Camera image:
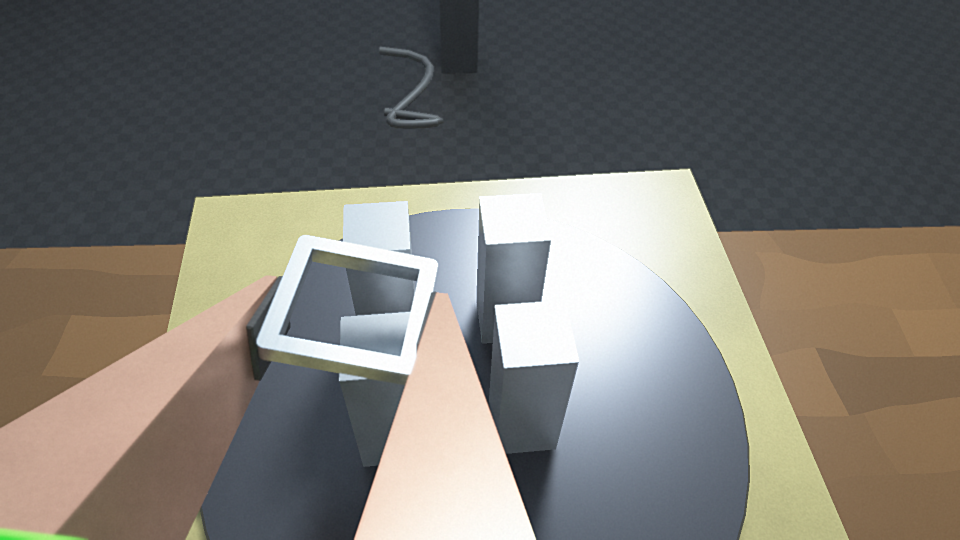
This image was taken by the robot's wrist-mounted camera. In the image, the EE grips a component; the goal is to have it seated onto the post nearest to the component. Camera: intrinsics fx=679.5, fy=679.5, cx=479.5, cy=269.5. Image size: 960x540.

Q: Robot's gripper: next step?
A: Swing the component's top 9.1 deg to the left, pivoting on its leading end. Twist it 12.3 deg anticlockwise, as seen from its top. Move the component 4.1 mm to the right. Then slide it straight on.
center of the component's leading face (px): (353, 312)
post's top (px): (377, 344)
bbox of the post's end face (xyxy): [339, 311, 416, 380]
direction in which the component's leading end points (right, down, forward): [-0.17, 0.67, 0.73]
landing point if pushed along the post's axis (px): (360, 343)
